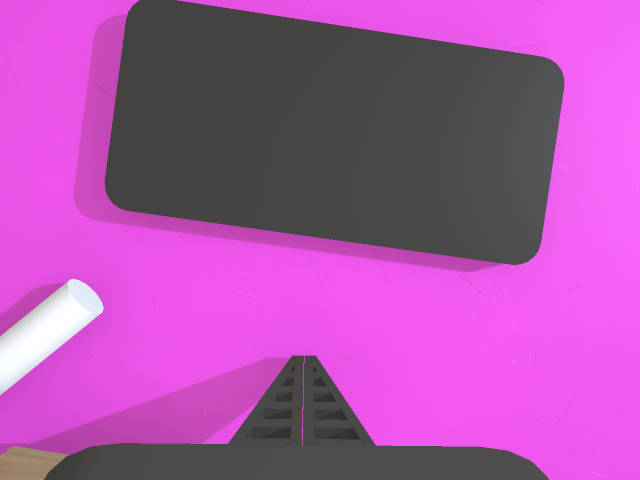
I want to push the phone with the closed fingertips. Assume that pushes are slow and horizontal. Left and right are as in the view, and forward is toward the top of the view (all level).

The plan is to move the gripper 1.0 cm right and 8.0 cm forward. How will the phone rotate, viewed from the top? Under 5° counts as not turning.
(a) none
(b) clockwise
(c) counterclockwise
a
